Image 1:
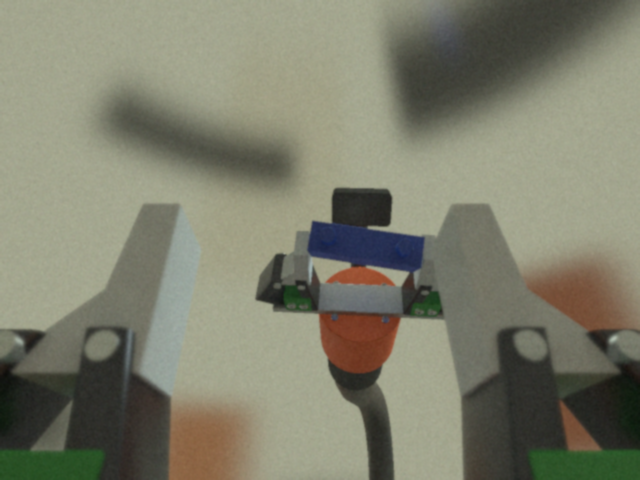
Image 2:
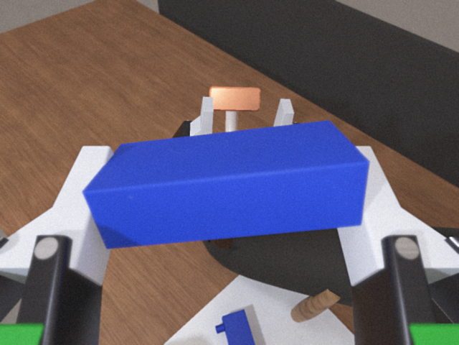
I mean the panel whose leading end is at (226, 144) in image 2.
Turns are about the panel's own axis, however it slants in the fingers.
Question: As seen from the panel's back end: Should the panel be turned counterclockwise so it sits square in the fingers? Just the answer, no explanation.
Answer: no
